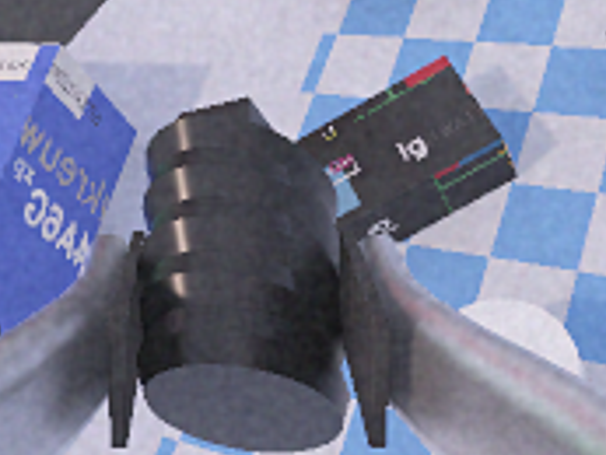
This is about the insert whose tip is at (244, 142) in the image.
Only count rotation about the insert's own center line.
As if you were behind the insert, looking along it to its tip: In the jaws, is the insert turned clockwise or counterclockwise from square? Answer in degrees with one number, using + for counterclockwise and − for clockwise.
24
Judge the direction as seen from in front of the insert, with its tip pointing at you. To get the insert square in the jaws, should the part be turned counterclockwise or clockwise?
counterclockwise
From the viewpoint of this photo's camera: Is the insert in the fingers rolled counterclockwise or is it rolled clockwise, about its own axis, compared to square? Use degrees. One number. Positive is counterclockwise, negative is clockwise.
24
